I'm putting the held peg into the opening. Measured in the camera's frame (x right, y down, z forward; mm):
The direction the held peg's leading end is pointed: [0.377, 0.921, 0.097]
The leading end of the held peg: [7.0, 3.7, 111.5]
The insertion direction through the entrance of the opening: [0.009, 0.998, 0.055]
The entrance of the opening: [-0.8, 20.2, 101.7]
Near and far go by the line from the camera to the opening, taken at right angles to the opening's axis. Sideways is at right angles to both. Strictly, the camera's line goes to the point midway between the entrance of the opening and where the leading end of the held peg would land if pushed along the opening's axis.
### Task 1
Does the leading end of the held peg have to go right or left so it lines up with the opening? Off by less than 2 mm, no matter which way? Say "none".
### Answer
Left

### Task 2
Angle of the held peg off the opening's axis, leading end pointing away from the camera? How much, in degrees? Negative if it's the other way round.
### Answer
3

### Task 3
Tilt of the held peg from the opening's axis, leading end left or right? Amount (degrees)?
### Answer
Right, 22 deg

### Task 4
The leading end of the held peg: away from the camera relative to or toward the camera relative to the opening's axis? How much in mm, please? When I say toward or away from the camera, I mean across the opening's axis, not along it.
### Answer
Away, 11 mm
